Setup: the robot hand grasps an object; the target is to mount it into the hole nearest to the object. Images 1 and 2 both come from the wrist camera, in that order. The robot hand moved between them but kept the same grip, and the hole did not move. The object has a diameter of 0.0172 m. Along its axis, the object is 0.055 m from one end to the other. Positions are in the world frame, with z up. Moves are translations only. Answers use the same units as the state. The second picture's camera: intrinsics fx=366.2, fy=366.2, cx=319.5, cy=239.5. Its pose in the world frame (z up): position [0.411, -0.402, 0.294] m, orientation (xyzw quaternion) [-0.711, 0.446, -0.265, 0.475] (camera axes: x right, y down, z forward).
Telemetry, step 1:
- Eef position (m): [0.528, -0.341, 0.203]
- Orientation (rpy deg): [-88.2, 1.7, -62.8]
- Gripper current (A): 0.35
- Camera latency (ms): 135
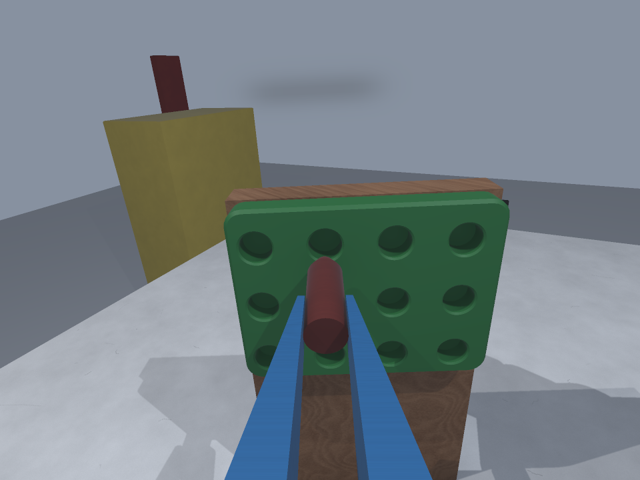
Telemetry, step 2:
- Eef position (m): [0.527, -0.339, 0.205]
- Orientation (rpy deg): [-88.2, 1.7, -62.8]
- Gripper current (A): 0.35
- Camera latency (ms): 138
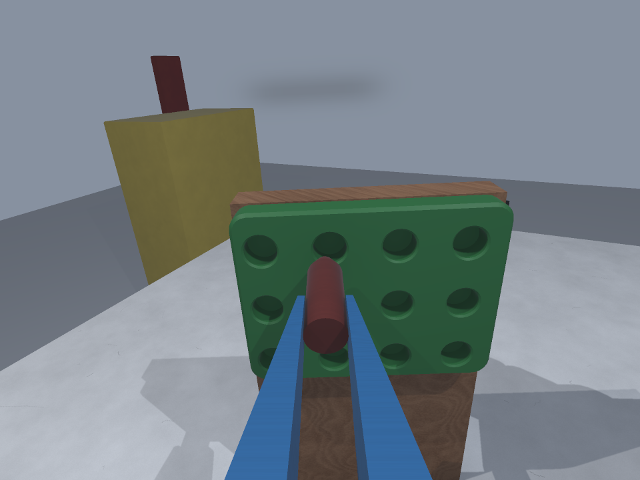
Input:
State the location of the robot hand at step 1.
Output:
[0.528, -0.341, 0.203]
